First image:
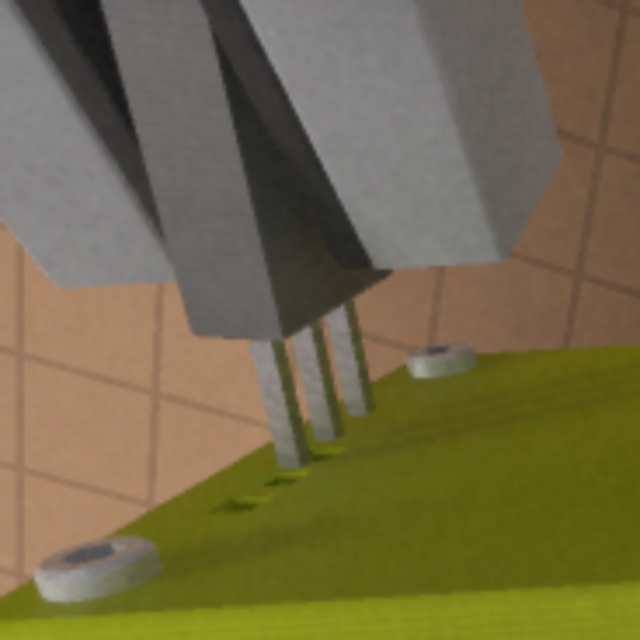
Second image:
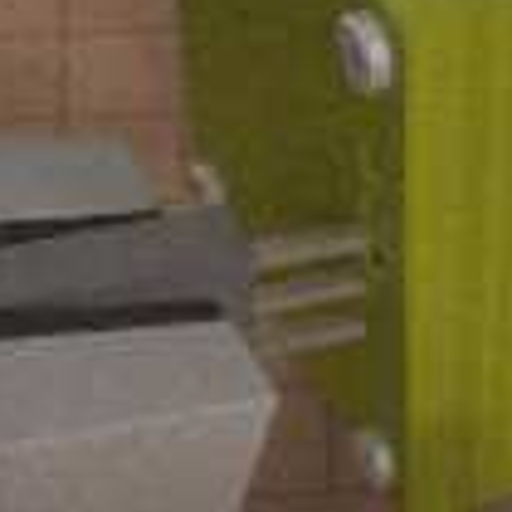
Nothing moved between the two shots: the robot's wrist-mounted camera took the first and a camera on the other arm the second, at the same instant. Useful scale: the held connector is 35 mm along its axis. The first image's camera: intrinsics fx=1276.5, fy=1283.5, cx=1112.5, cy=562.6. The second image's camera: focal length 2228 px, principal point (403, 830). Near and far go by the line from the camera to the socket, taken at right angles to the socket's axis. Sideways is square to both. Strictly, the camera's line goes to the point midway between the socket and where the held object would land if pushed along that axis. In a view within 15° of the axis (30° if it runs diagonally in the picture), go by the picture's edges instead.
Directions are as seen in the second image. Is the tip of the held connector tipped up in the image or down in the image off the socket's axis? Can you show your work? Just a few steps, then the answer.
Tip at (365, 280)
10 mm back along its center line: (249, 302)
If it were straight, that would be at (255, 320)
The difference has a component of 18.7 px up in the image
At about 12.52 px/mm, that's 18.7 / 12.52 = 1.5 mm
Its back end leans asin(1.5 / 10) = 9° that way, so its tip points down in the image
Answer: Down
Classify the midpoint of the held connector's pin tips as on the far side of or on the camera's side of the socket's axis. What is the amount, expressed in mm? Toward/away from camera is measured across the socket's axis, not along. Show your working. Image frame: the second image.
The second image: tip at (365, 280), socket at (371, 211)
The first image: tip at (330, 436), socket at (281, 478)
Let g be the gap along the axis, d the offset away from the second image's camera, and s the offset downward in the second image
s ≈ 4.9 mm
In the second image it looks 2.3 mm out along the axis: 0.95 g + 0.3 d = 2.3
In the first image it looks 4.0 mm across the axis (right is positive): 0.97 d - 0.26 s = 4.0
Solving: g = 0.7 mm, d = 5.4 mm
Answer: 5.4 mm to the far side
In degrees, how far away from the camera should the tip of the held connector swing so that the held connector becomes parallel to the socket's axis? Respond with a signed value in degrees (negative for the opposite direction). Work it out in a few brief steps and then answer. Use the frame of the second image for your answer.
If it were straight, the held connector would be seen about 73° from end-on
It's seen about 75° from end-on
Its back end leans 75 - 73 = 2° away from the camera, so its tip points towards the camera
Answer: 2
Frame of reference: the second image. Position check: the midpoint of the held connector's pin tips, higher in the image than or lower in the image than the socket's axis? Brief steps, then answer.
Tip at (365, 280), socket at (371, 211)
Gap along the axis ≈ 0.7 mm
Pushed straight in, it lands at (372, 277)
Its miss has a component of 62.0 px down in the image
Scale that way ≈ 12.61 px/mm
Offset = 62.0 / 12.61 = 4.9 mm
Answer: Lower
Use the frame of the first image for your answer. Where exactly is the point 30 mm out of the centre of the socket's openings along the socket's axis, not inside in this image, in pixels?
(129, 32)
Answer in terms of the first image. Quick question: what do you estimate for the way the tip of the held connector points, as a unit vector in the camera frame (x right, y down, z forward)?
[-0.08, 0.88, 0.48]
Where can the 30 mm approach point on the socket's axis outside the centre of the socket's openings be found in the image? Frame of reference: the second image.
(22, 338)
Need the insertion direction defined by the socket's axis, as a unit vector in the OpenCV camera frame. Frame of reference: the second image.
[0.90, -0.39, 0.22]
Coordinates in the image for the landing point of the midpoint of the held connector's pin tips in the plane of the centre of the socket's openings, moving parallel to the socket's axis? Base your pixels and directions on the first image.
(333, 445)
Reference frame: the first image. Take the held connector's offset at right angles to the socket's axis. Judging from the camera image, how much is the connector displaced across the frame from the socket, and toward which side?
3.9 mm toward the right
